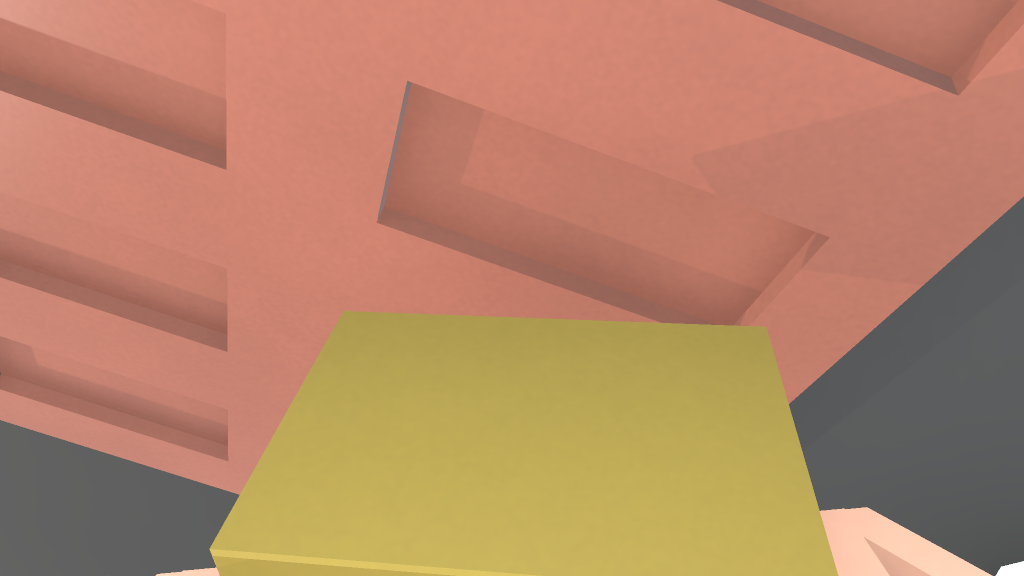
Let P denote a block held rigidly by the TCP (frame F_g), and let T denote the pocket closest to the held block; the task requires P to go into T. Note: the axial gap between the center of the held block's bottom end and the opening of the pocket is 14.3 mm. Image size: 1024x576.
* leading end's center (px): (548, 381)
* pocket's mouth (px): (587, 229)
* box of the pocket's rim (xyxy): [376, 80, 830, 346]
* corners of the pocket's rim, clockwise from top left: (407, 80), (830, 237), (730, 346), (376, 222)
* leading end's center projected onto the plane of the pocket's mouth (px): (569, 276)
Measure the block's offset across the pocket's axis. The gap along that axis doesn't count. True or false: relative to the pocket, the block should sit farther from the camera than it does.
False
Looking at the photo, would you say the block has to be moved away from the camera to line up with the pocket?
No
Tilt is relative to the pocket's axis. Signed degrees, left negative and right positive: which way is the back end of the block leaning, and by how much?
+3°
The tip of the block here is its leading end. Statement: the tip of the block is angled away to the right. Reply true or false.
false
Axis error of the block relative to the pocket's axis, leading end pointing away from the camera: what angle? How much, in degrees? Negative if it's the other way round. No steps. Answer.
15
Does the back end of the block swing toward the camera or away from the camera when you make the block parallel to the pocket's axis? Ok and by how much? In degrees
away, 15 degrees
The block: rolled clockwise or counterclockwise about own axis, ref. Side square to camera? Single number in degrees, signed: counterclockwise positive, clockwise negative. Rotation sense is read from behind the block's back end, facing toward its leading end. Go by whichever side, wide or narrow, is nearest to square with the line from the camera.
6
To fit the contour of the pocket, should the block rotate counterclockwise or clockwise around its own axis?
clockwise
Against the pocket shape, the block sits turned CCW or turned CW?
CCW
